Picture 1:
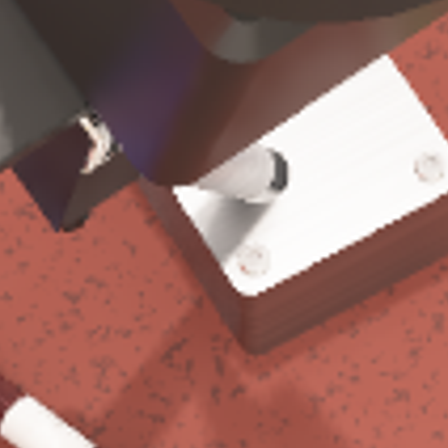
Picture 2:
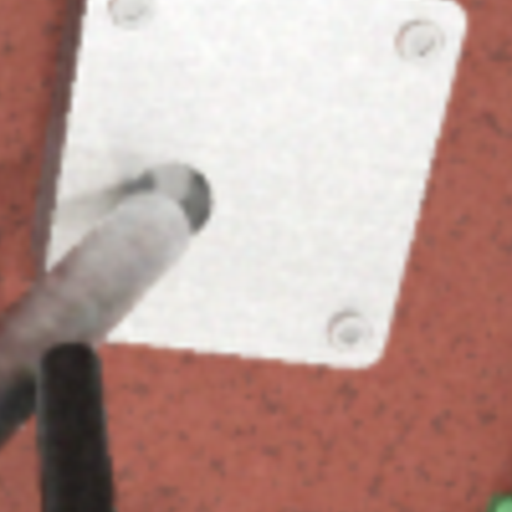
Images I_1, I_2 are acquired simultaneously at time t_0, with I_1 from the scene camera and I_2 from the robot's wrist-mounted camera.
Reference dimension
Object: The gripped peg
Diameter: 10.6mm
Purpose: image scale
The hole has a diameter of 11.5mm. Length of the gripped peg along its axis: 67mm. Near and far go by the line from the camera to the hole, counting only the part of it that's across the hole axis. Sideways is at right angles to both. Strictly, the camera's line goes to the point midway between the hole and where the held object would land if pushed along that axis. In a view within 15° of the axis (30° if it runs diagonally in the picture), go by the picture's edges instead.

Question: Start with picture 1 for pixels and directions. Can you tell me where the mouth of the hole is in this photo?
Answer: (258, 174)
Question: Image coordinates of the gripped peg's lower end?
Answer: (247, 169)
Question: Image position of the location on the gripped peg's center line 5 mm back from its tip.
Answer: (236, 166)
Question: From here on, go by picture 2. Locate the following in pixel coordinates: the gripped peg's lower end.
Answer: (152, 229)
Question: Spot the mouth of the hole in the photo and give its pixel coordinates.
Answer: (170, 203)
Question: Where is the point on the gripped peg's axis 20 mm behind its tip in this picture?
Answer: (87, 294)
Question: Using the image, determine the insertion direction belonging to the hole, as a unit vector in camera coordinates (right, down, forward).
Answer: [0.00, -0.40, 0.92]
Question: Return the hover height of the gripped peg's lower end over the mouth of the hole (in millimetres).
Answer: 6.9 mm
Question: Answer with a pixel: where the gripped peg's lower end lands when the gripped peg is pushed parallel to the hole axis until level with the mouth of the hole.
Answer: (146, 210)
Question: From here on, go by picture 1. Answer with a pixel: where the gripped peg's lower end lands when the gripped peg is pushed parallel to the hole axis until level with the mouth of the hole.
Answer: (248, 187)
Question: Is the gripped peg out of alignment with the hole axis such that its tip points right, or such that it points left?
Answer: right
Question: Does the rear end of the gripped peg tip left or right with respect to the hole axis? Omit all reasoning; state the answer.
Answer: left
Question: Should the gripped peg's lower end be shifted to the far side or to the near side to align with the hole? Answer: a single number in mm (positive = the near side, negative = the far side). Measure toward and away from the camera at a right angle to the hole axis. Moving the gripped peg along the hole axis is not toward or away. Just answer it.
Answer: -2.5
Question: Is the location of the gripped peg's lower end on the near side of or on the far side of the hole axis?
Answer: near side
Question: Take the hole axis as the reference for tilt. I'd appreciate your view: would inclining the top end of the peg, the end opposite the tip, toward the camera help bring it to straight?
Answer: No
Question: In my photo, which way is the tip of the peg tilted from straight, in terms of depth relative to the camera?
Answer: Away from the camera
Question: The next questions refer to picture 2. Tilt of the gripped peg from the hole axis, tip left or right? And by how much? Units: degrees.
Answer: right, 29 deg
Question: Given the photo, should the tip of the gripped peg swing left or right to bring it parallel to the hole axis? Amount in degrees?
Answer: left, 29 deg
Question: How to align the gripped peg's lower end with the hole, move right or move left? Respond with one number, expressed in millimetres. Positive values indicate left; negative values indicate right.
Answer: -3.2
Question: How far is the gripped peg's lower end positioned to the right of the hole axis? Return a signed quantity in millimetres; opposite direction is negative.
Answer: -3.2
